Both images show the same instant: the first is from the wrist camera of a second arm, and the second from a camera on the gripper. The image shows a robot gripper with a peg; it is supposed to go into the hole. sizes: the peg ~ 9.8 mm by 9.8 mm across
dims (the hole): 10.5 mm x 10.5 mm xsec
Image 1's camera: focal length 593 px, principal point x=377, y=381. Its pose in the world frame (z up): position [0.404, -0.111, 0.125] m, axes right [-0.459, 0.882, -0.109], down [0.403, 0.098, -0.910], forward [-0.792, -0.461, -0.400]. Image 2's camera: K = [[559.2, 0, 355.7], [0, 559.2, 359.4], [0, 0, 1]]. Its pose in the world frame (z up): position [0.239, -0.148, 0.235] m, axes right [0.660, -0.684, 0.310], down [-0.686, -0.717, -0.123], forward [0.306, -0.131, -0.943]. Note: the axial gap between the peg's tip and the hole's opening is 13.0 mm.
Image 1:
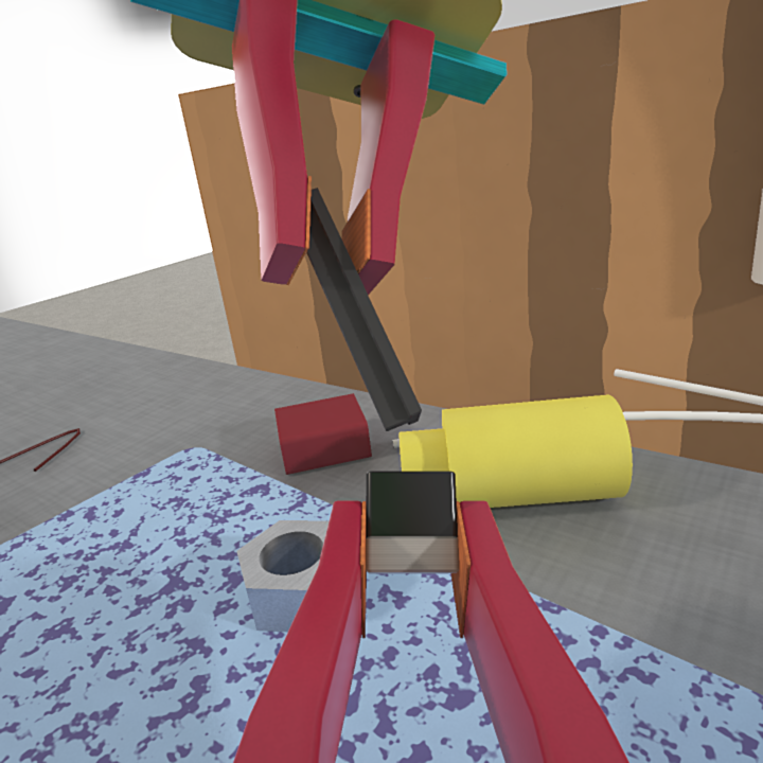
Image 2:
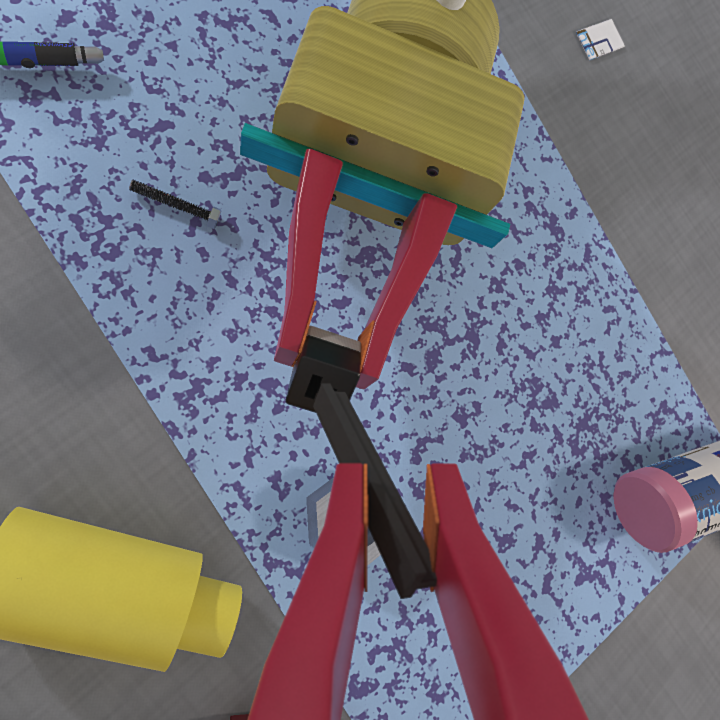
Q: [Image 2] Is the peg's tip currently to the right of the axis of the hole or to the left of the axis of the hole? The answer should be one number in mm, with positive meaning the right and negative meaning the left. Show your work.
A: Tip at x=330, y=394, hole at x=322, y=389
Gap along the axis ≈ 13.0 mm
Pushed straight in, it lands at x=332, y=373
Its miss has a component of 8.5 px to the right
Scale that way ≈ 2.77 px/mm
Offset = 8.5 / 2.77 = 3.1 mm
Final answer: 3.1
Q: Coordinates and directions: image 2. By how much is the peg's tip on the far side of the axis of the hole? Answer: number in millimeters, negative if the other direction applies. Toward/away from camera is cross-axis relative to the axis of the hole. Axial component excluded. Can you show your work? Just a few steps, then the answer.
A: Image 2: tip at x=330, y=394, hole at x=322, y=389
Image 1: tip at x=403, y=423, hole at x=408, y=478
Let g be the gap along the axis, d the offset away from image 2's camera, and s the offset to the right in image 2
s ≈ 3.1 mm
In image 2 it looks 1.3 mm out along the axis: 0.57 g + 0.82 d - 0.01 s = 1.3
In image 1 it looks 14.1 mm out along the axis: 0.99 g - 0.16 d + 0.04 s = 14.1
Solving: g = 12.9 mm, d = -7.4 mm
Final answer: -7.4
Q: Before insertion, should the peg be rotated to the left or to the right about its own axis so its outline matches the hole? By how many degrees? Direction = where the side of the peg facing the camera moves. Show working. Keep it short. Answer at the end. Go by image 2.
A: Across its tip, its midline runs from x=316, y=394 to x=343, y=395
Matched to the hole, that would run from x=317, y=394 to x=343, y=395
So it's rolled about 1° to the left
Final answer: 1 degree right
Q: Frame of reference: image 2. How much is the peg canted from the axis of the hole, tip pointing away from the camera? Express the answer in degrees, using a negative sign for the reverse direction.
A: -4
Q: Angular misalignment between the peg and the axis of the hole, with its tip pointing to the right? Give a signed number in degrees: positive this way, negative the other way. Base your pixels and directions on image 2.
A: -23
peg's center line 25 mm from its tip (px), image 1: x=366, y=341
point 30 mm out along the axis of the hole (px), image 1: x=406, y=372
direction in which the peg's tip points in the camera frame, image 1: [0.40, 0.87, -0.28]
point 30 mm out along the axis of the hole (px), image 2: x=314, y=442
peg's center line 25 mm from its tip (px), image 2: x=356, y=446
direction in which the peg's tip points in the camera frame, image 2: [-0.35, -0.59, 0.73]
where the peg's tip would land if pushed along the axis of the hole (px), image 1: x=404, y=473
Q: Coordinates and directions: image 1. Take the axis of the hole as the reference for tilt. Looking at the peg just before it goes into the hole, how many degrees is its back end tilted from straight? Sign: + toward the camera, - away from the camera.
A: +2°
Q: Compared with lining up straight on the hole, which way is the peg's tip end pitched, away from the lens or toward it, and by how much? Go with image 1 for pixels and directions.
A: Away from the lens, 2°
